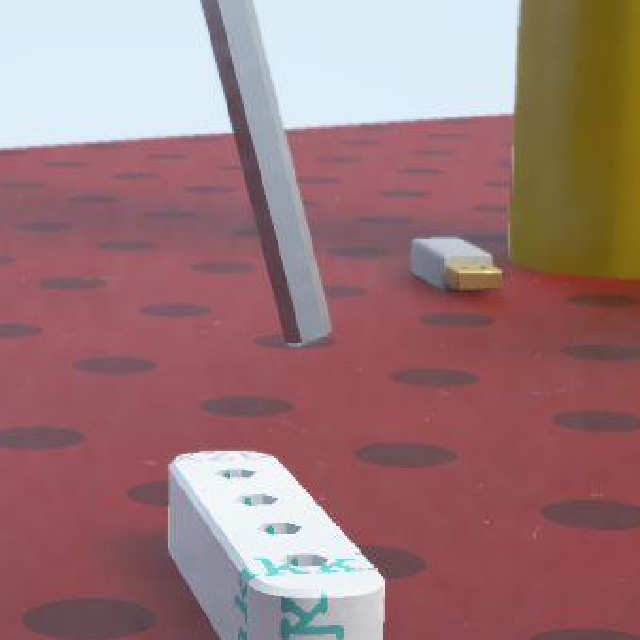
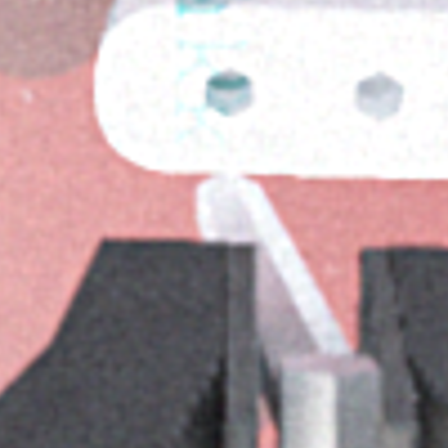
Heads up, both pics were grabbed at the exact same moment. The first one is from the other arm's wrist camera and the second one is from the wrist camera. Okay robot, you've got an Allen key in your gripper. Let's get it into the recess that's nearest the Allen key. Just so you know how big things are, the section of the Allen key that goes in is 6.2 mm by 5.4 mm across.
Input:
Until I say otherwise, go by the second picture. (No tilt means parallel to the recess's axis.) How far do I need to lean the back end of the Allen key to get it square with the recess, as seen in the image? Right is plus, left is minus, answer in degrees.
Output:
-4°

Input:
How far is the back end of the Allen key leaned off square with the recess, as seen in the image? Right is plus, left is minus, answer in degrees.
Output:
4°

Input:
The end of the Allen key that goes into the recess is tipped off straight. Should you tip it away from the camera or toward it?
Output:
toward

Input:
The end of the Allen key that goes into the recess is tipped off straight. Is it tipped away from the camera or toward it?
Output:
away

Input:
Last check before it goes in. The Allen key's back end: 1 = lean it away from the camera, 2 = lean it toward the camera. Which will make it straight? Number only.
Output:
1
